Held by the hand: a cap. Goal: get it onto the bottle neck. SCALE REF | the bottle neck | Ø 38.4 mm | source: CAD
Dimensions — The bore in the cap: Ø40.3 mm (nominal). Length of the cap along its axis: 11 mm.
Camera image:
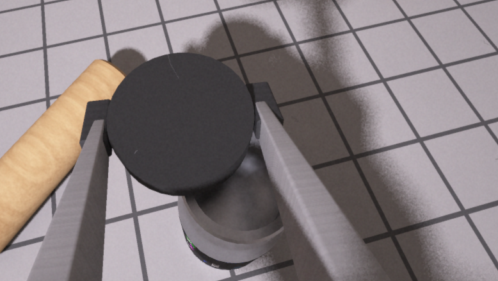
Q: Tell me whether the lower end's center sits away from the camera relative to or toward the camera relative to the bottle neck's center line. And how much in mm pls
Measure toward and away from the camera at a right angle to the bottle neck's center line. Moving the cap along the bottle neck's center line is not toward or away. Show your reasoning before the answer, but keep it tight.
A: Lower end at (182, 127), bottle neck at (240, 177)
Gap along the axis ≈ 2.3 mm
Pushed straight on, it lands at (183, 130)
Its miss has a component of 42.0 px away from the camera
Scale that way ≈ 2.93 px/mm
Offset = 42.0 / 2.93 = 14.3 mm
=> 14.3 mm away

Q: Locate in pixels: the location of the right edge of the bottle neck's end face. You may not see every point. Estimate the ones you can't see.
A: (300, 182)

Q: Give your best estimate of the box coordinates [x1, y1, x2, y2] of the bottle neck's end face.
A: [182, 124, 300, 240]

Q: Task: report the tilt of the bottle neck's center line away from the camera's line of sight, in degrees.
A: 18

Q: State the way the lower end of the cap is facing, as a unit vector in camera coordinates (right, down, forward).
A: [0.06, 0.48, 0.87]

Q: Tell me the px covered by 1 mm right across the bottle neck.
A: 3.2

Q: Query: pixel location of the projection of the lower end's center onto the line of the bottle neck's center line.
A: (241, 175)

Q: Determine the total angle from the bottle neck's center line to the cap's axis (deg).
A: 2
